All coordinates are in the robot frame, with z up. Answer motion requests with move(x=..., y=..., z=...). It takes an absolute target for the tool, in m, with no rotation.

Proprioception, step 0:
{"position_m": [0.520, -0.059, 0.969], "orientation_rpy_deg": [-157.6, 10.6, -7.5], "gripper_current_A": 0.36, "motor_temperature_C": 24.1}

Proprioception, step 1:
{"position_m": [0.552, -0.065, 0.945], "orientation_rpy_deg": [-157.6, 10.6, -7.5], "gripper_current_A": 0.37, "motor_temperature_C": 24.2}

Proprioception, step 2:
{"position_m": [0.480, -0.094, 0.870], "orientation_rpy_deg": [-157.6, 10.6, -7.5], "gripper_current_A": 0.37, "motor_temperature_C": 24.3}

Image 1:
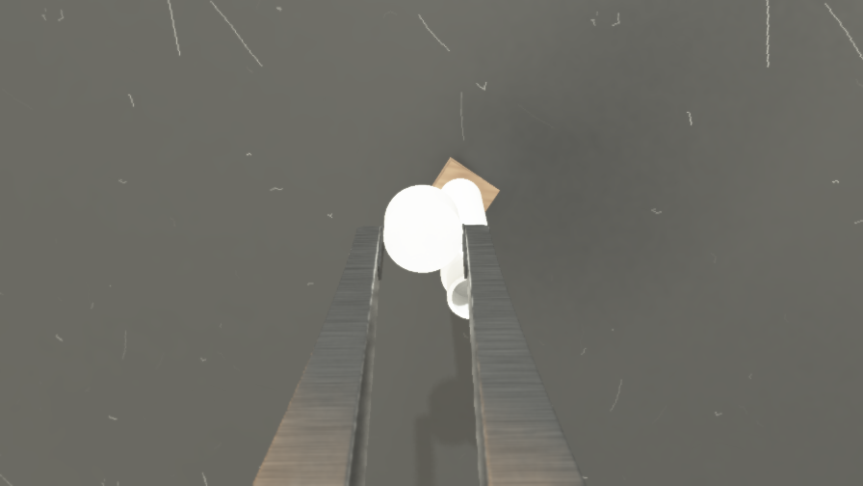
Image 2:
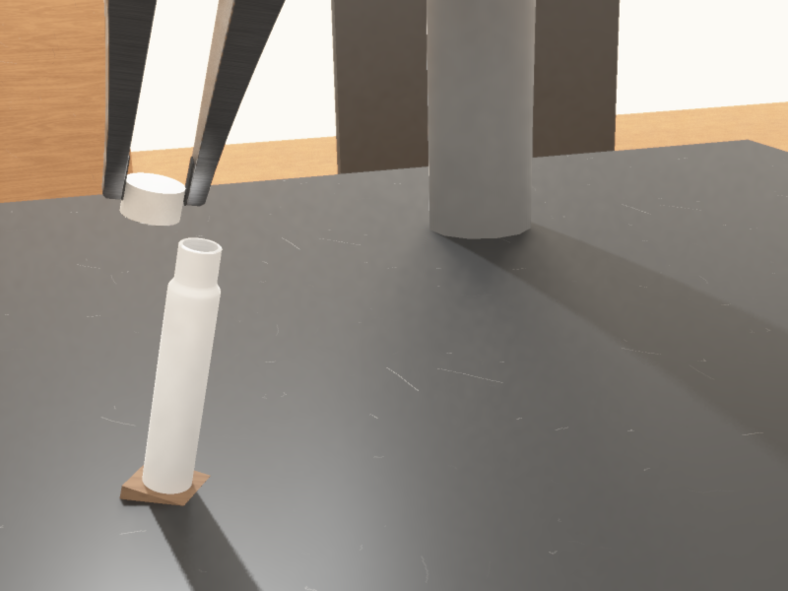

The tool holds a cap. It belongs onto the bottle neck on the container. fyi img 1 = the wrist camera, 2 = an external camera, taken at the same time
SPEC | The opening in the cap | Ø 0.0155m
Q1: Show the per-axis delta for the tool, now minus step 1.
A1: [-0.072, -0.029, -0.075]
